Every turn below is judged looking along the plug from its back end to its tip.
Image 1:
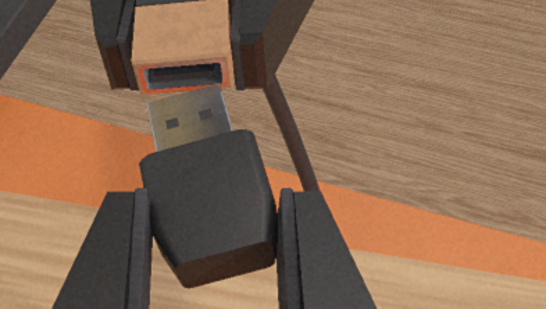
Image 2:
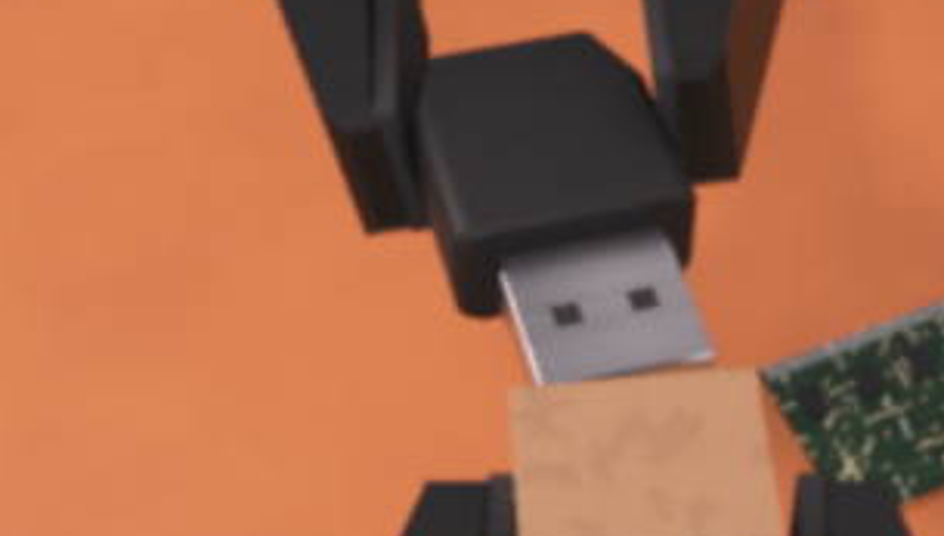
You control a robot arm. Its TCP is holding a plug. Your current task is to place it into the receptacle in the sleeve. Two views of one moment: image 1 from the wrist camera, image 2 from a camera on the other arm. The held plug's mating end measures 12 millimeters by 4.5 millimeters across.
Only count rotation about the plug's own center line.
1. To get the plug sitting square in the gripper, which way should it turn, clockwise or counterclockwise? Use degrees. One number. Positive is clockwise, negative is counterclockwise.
10
